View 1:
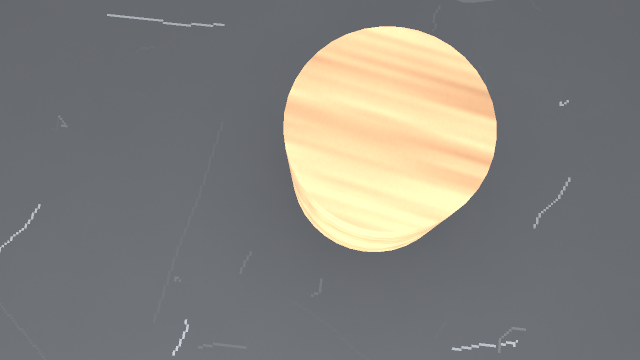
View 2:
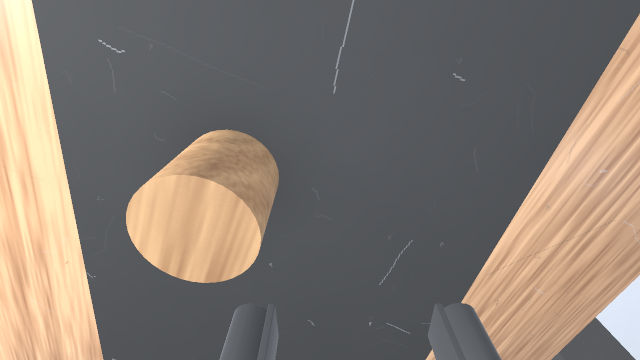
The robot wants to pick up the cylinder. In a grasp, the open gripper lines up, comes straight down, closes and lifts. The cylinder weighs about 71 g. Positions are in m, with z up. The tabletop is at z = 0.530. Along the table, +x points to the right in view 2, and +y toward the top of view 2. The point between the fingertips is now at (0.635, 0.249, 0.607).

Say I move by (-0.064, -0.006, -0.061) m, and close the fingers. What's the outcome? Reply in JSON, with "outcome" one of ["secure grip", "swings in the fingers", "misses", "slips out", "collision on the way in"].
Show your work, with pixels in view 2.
Open fingertips: (178, 230) and (277, 229)
Their height above the table: 0.015 m
Way in: clear.
The fingers overlap it by 0.038 m from their tips.
They meet a corner or a slope.
That's too steep for friction to hold.
Answer: {"outcome": "slips out"}

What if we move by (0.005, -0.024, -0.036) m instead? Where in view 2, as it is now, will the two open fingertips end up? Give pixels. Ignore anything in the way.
(299, 288) and (408, 287)

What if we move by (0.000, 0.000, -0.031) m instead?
(286, 260) and (408, 259)
